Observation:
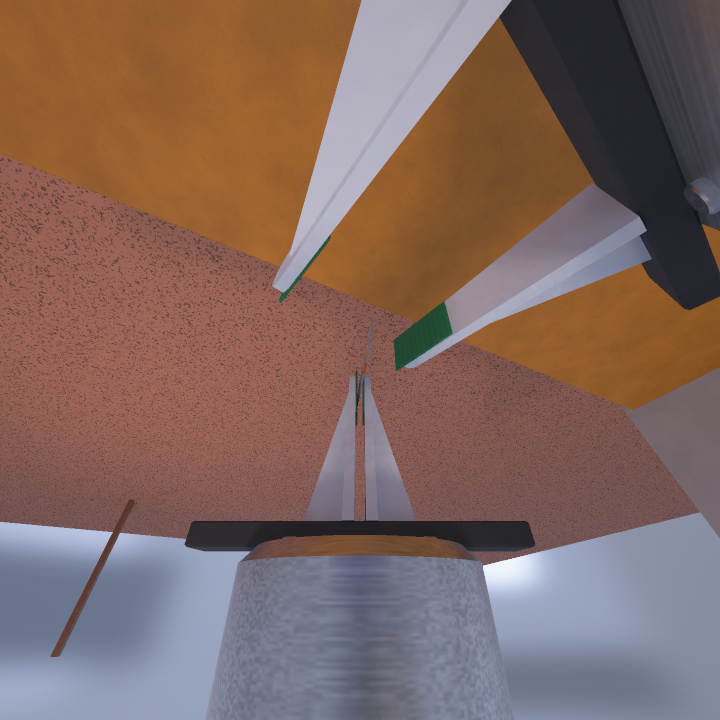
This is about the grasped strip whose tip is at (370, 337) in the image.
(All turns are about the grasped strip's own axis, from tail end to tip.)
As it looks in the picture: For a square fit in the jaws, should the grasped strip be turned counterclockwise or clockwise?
Counterclockwise

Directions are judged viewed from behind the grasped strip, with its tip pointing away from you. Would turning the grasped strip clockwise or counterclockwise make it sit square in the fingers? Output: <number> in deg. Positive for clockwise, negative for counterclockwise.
7

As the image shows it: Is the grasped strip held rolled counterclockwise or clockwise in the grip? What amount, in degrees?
Clockwise, 7°
